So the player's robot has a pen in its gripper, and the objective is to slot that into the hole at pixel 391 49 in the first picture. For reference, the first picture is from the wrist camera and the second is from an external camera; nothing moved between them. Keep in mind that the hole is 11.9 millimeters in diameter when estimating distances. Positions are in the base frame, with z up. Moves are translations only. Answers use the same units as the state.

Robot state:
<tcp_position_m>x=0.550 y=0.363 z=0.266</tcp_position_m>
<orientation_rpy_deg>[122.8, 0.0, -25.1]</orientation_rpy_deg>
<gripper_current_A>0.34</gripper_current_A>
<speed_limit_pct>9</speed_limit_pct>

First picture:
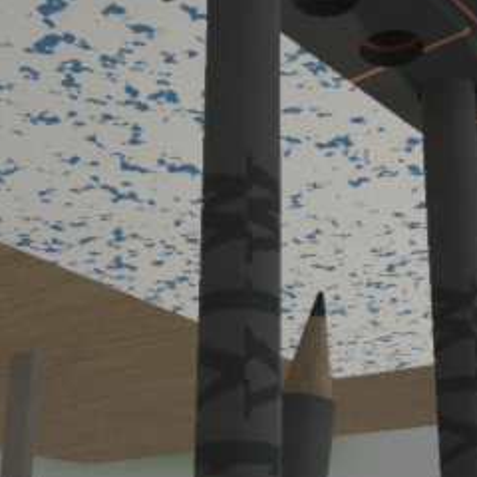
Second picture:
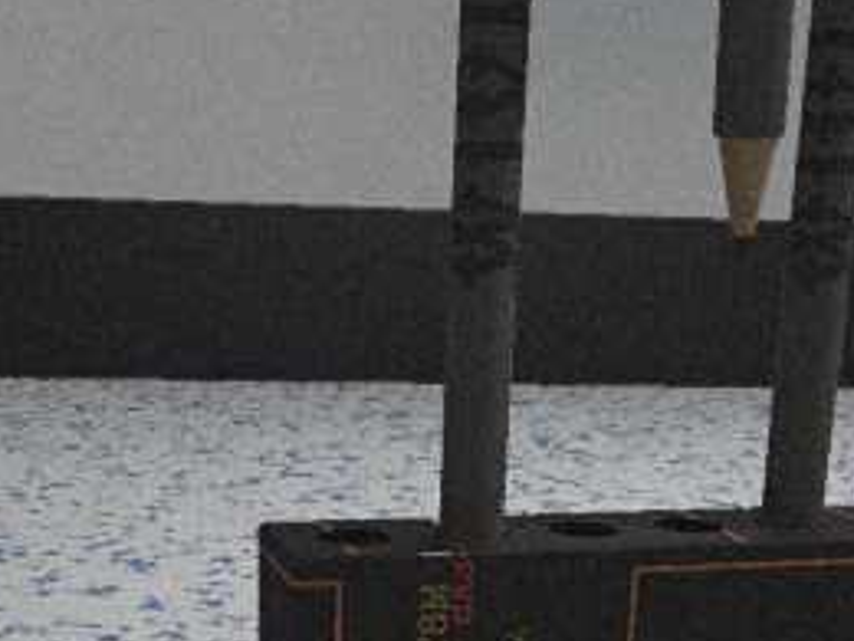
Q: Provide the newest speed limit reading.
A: 9%
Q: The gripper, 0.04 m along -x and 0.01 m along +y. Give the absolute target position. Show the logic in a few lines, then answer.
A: Now at x=0.550 y=0.363 z=0.266
Move by x=-0.040 y=0.010 z=0.000
x: 0.550 - 0.040 = 0.510
y: 0.363 + 0.010 = 0.373
z: 0.266 + 0.000 = 0.266
Answer: x=0.510 y=0.373 z=0.266
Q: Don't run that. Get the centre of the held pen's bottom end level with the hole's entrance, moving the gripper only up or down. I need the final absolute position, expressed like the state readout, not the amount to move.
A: x=0.550 y=0.363 z=0.222
